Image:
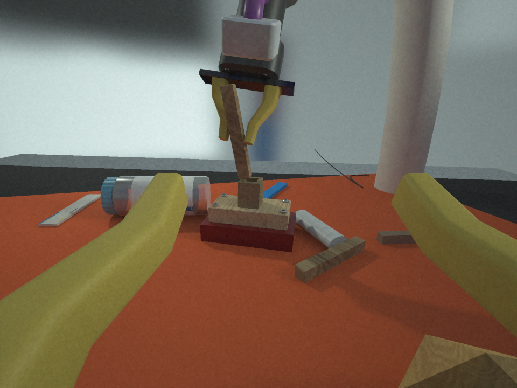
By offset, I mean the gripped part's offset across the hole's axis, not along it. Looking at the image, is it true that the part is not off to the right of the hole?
Yes
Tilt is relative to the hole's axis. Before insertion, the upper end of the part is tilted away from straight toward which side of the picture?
Left
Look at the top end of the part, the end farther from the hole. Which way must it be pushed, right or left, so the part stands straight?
Right
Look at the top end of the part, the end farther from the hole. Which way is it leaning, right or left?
Left
